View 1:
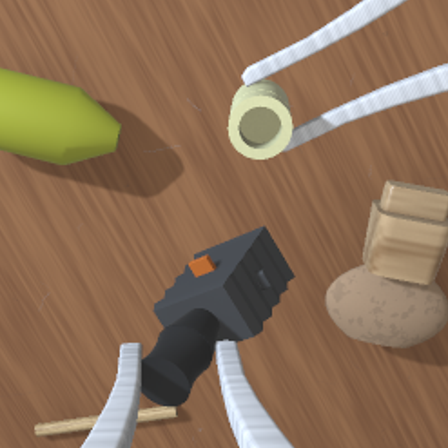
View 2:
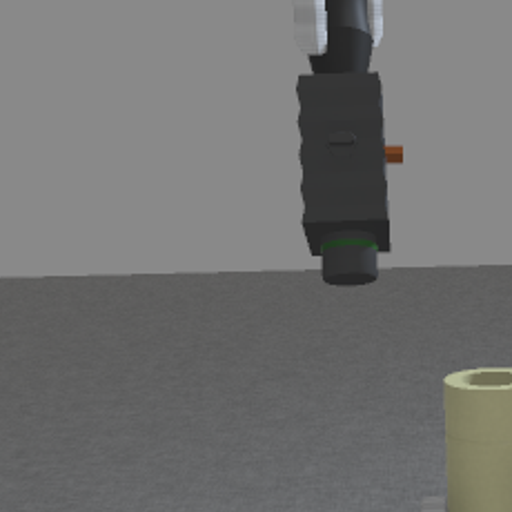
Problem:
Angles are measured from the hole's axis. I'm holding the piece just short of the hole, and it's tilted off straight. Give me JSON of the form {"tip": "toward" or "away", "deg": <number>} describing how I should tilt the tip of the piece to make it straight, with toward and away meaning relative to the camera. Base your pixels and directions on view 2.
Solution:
{"tip": "away", "deg": 22}
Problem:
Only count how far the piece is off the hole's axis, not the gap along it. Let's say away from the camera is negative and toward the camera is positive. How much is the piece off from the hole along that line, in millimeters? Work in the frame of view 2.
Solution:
-12.8 mm
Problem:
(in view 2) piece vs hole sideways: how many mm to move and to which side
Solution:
21.4 mm, right
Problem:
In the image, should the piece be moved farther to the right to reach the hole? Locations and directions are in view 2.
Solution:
Yes
